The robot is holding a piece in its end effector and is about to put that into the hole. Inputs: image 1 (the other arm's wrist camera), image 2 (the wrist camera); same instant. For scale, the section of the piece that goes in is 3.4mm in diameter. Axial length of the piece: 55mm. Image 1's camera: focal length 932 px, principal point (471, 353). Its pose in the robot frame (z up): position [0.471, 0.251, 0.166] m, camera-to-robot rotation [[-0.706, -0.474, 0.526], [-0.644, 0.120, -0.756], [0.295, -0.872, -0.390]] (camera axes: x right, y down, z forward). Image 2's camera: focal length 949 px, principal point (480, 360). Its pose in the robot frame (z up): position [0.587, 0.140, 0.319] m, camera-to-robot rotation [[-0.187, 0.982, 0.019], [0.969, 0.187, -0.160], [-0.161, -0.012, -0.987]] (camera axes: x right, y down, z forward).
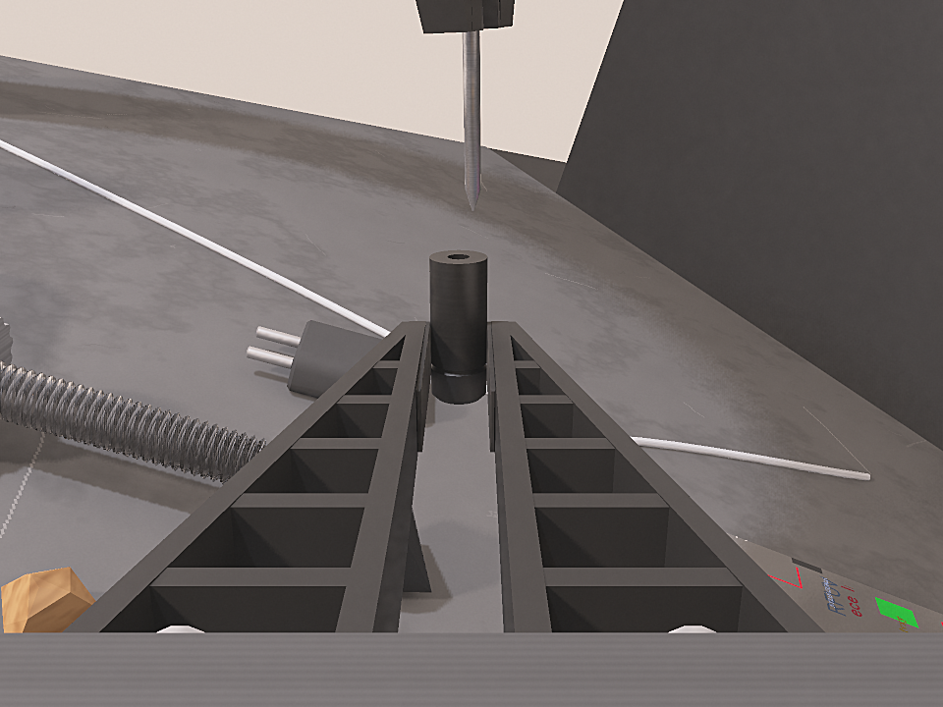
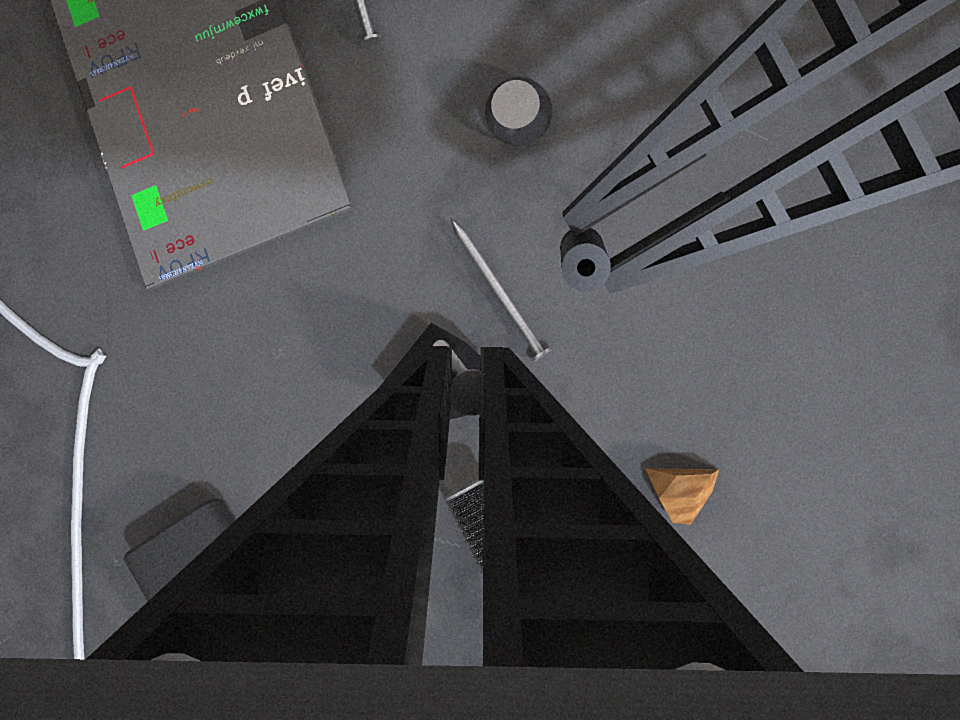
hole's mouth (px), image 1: (458, 256)
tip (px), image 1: (473, 210)
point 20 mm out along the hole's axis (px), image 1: (457, 142)
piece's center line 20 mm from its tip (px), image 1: (472, 119)
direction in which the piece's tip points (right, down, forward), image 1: [0.01, 0.83, 0.55]
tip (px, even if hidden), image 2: (438, 344)
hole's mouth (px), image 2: (586, 267)
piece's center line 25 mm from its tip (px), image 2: (451, 363)
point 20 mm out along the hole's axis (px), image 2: (590, 287)
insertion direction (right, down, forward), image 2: [0.07, -0.28, 0.96]
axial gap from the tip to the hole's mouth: 1 mm
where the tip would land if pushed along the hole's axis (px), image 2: (438, 342)
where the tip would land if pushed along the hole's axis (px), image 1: (473, 216)
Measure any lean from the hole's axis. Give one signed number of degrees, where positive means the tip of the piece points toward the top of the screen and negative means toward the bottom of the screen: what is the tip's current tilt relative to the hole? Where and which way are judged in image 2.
-7
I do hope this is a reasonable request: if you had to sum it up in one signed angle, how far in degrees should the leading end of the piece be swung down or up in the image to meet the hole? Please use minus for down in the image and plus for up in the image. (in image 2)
+7°
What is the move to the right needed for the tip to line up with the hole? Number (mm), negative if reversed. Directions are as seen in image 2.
32
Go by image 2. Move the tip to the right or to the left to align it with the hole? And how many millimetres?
32 mm right
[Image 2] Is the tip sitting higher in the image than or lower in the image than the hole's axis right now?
lower
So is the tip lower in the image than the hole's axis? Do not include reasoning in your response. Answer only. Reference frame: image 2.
yes
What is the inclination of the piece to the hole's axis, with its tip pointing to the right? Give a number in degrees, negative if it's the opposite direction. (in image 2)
-12
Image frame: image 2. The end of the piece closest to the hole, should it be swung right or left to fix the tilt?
It should be swung right.
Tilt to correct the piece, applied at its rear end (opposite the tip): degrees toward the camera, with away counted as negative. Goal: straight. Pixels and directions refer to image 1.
-14°
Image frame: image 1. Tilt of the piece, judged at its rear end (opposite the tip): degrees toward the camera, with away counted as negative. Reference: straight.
14°
